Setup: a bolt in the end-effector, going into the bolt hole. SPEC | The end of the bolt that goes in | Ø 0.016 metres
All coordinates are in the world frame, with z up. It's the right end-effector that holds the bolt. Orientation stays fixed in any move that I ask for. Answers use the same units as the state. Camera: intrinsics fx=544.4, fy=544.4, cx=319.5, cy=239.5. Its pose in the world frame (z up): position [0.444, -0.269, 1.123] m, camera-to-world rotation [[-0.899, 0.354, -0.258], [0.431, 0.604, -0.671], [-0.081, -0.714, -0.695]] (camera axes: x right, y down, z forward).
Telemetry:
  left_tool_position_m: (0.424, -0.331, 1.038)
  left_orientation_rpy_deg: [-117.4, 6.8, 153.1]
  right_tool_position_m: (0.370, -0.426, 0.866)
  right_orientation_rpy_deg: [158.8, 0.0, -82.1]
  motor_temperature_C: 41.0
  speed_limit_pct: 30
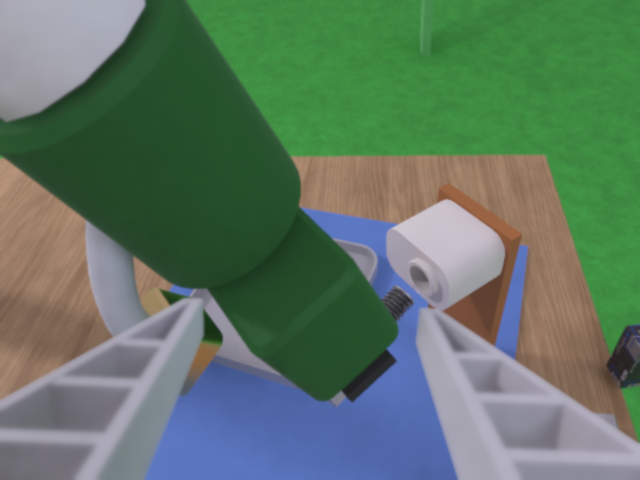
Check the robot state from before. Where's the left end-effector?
(0.424, -0.331, 1.038)
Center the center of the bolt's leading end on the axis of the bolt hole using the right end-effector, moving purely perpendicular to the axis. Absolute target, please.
(0.370, -0.426, 0.872)
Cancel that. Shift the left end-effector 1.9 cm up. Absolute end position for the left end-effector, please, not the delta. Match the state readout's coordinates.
(0.424, -0.331, 1.057)
